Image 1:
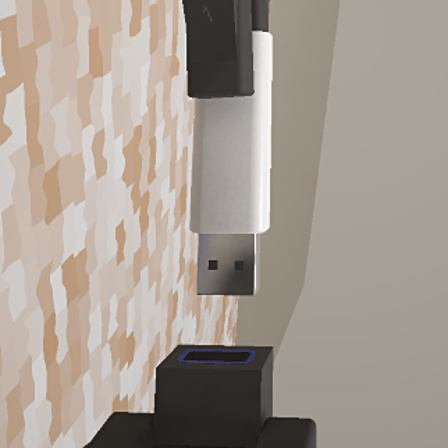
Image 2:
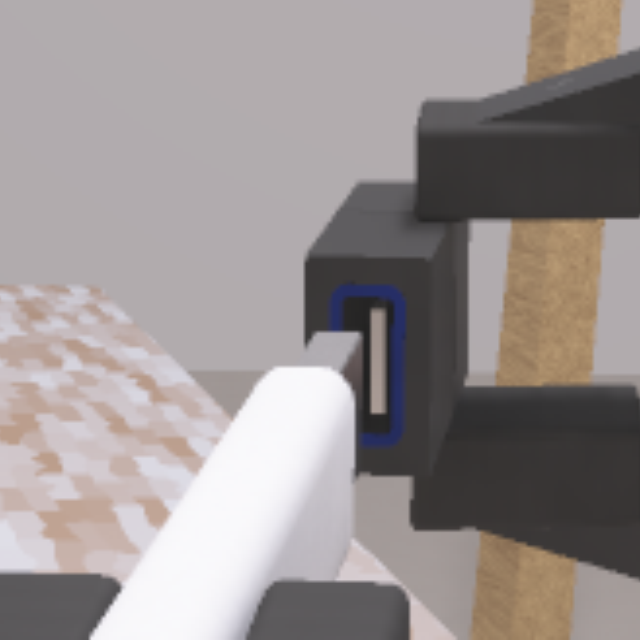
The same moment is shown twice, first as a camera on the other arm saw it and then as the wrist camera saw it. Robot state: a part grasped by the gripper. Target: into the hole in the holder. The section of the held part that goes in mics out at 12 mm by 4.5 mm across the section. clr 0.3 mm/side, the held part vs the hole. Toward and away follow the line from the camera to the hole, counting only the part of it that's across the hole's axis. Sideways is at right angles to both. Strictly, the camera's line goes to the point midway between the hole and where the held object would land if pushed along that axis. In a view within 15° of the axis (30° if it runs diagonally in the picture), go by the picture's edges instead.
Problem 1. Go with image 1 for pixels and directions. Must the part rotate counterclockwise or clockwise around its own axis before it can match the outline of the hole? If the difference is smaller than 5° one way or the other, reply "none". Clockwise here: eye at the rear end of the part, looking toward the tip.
none
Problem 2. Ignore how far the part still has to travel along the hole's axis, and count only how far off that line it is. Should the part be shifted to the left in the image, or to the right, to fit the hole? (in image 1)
It should be shifted to the left.
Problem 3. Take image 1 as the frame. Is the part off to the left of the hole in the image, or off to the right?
It's off to the right.
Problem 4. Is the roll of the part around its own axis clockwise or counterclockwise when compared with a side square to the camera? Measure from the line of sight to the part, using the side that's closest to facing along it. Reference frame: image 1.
Clockwise
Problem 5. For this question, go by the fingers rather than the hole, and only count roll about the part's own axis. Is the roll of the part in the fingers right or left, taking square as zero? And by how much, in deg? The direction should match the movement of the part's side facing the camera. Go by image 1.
0°
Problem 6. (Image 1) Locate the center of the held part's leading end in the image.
[227, 292]
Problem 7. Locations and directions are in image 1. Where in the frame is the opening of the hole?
[217, 356]
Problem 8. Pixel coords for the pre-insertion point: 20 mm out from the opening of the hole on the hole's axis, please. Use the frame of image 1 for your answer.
[220, 250]
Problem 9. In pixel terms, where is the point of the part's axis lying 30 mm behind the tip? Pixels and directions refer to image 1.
[232, 141]
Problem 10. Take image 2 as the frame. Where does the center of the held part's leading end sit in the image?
[338, 400]
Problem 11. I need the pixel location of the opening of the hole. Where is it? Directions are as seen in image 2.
[366, 364]
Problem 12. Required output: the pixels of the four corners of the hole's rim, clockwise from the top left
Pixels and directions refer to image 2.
[342, 296], [393, 297], [391, 434], [339, 432]
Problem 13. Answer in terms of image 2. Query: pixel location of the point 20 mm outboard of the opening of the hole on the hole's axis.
[314, 464]
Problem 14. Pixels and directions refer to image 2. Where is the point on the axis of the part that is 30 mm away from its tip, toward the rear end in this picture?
[239, 585]
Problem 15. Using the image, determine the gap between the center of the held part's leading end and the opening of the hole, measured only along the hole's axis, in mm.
11.9 mm
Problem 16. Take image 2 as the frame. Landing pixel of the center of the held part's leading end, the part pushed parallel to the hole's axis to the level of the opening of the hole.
[367, 345]
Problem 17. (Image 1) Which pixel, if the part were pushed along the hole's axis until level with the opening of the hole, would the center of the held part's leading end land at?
[226, 356]
